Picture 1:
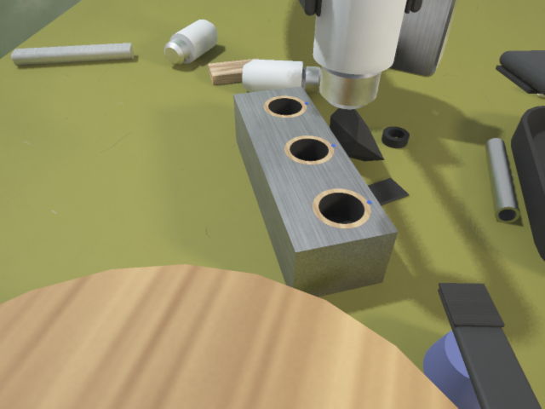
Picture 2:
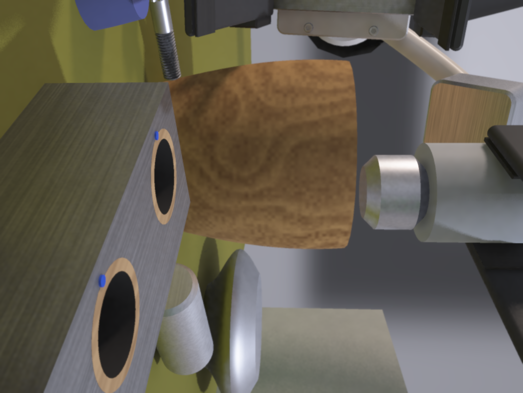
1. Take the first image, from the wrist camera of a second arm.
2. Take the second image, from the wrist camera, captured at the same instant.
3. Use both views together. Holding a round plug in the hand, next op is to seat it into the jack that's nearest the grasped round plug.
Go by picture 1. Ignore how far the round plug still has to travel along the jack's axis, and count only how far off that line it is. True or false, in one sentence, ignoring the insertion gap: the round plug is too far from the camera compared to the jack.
False, it is not too far from the camera.
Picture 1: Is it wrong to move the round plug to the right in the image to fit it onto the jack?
No
